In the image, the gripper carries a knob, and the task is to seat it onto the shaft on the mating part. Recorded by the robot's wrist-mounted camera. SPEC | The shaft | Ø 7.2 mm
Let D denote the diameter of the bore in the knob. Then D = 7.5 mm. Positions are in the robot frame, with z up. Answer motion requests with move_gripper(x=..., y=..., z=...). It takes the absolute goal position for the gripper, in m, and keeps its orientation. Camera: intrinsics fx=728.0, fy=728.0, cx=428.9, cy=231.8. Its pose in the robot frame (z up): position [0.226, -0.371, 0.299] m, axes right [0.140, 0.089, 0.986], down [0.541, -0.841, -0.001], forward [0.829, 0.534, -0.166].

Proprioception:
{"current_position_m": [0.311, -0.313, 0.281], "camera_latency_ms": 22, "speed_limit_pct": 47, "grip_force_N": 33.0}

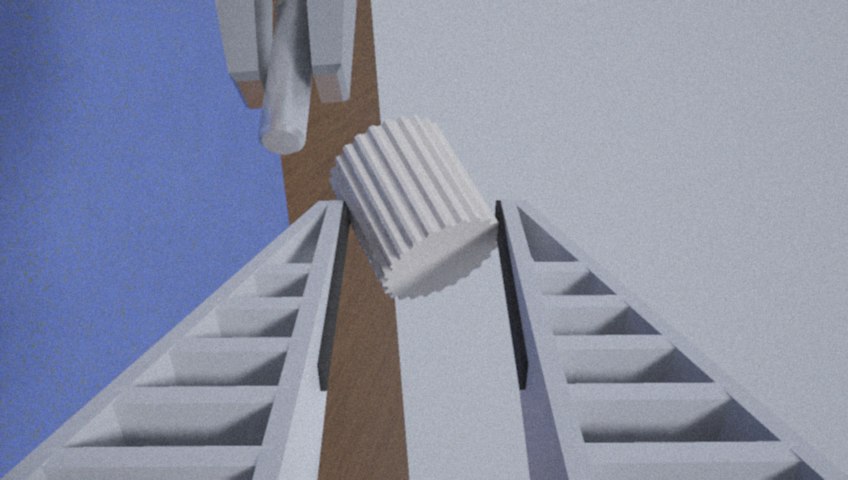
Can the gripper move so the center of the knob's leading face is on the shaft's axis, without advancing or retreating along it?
move_gripper(x=0.309, y=-0.315, z=0.265)
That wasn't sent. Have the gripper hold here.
move_gripper(x=0.311, y=-0.313, z=0.281)
